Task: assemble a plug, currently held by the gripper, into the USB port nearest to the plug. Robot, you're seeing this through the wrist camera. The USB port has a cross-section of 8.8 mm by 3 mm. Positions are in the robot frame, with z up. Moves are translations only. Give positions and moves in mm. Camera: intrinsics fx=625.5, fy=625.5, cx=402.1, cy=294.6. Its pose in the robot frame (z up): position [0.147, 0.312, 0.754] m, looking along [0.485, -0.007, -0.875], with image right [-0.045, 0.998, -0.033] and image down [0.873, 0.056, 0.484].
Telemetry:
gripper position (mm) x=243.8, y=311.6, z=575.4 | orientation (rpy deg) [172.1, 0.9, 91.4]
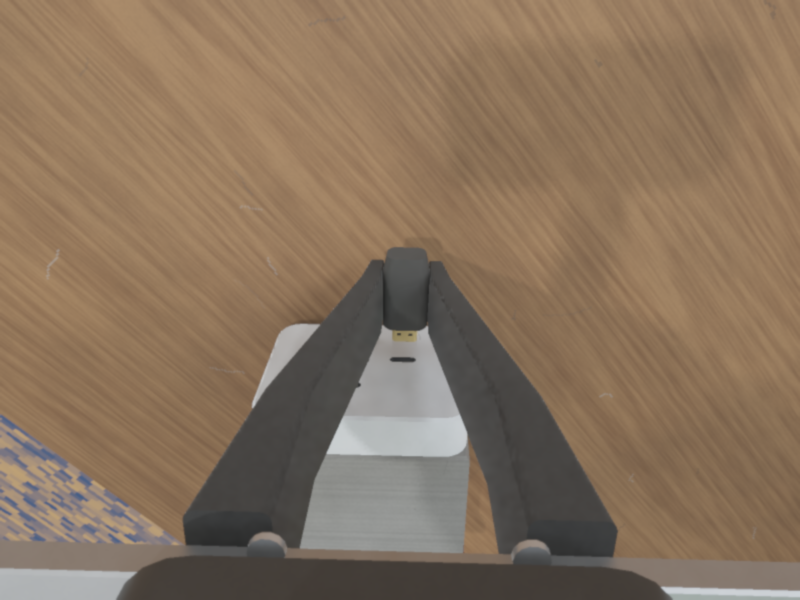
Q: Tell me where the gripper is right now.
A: x=243.8, y=311.6, z=575.4
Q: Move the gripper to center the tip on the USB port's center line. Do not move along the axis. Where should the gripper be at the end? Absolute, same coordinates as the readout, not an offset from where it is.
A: x=243.8, y=311.2, z=579.2
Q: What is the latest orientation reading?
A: [172.1, 0.9, 91.4]
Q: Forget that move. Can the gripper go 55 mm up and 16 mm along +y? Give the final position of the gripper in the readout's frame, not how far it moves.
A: x=243.8, y=327.6, z=630.4
